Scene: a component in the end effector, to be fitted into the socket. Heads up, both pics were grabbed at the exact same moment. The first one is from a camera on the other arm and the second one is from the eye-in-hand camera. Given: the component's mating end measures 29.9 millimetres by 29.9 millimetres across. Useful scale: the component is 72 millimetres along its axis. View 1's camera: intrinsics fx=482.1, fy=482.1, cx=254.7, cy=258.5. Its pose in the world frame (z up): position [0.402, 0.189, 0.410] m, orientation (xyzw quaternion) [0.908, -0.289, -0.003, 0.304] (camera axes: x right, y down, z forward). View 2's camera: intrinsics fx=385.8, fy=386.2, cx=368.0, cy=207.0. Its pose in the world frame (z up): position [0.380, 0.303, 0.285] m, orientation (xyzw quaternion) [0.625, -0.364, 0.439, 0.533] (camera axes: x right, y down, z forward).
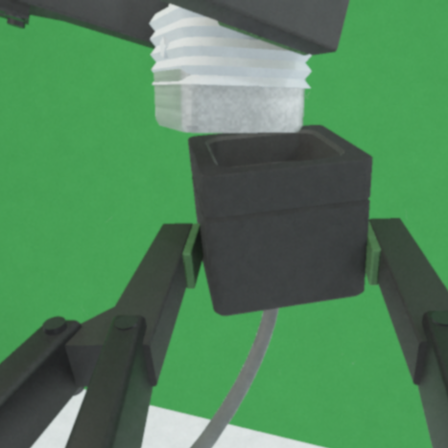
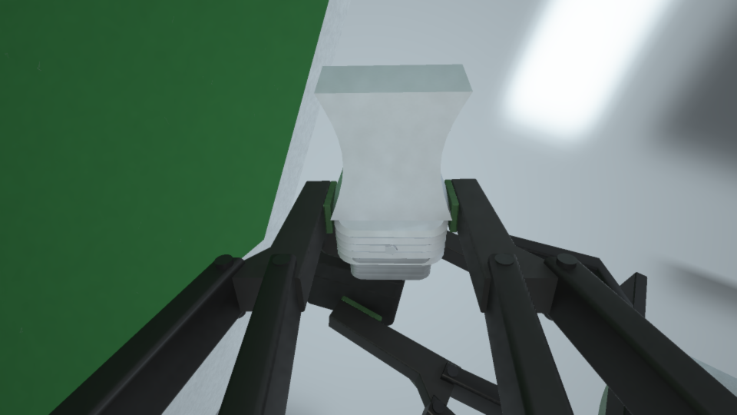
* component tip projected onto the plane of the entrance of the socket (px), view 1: [229, 163]
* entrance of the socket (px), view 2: [365, 229]
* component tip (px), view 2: [390, 251]
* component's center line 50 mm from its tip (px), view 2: [391, 144]
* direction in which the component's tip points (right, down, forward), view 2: [0.03, 0.75, 0.66]
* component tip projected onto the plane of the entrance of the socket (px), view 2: [387, 263]
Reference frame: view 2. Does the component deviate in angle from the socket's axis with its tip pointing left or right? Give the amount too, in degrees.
right, 6.6°
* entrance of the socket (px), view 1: [270, 145]
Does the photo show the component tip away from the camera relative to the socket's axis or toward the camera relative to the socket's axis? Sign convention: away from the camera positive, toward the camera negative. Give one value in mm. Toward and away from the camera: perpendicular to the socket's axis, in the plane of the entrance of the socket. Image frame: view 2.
-16
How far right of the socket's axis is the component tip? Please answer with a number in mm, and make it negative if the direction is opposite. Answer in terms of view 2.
12
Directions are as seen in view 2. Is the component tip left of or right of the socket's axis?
right
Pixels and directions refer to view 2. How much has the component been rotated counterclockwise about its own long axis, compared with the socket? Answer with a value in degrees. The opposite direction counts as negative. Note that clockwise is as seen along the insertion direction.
13.0
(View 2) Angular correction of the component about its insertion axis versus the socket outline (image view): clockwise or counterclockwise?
clockwise
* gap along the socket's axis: 9 mm
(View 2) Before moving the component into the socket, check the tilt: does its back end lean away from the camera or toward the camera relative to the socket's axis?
away
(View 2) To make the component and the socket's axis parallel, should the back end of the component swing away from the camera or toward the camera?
toward
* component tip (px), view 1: [226, 128]
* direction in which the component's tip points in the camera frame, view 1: [-0.03, 0.95, 0.32]
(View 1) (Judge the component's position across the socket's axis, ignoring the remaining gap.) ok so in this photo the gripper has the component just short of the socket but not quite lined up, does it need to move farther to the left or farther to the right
farther to the right
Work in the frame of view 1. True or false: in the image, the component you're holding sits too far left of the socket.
True
